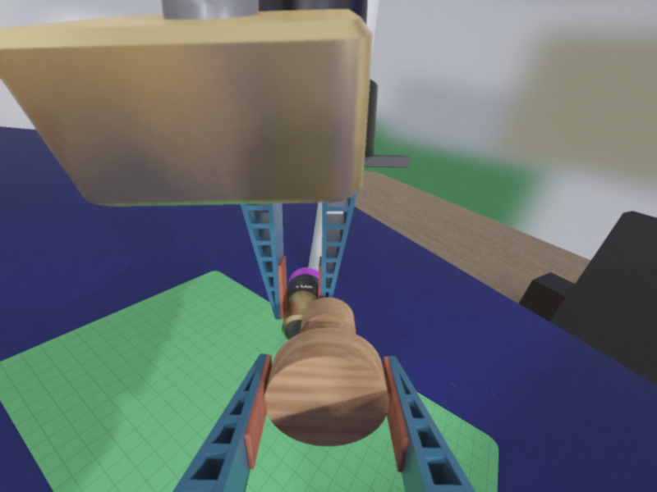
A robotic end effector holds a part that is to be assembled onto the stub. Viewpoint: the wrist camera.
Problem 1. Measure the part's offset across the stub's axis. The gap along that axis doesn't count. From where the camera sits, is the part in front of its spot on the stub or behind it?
in front
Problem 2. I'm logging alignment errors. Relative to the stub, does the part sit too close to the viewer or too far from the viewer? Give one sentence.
It sits too close to the viewer.
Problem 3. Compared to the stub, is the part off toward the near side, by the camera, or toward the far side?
Toward the near side, 12.0 mm.
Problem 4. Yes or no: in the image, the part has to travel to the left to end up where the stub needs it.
Yes
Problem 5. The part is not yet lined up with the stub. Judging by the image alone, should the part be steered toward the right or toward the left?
Toward the left
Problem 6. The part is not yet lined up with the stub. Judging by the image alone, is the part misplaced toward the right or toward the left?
Toward the right
